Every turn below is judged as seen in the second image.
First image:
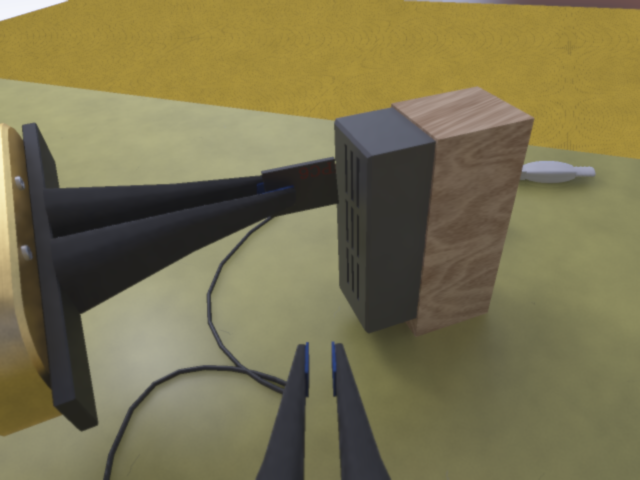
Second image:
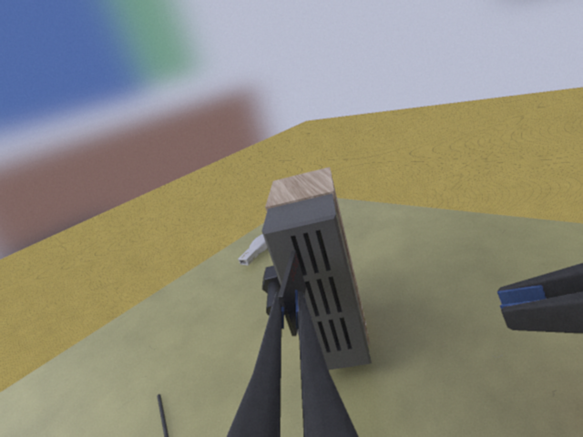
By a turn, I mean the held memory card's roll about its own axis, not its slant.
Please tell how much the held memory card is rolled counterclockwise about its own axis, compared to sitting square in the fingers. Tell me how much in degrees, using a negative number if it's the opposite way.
13.6
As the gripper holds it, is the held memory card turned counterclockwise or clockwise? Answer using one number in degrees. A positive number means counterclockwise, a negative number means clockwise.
13.6
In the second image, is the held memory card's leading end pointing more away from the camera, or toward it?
away
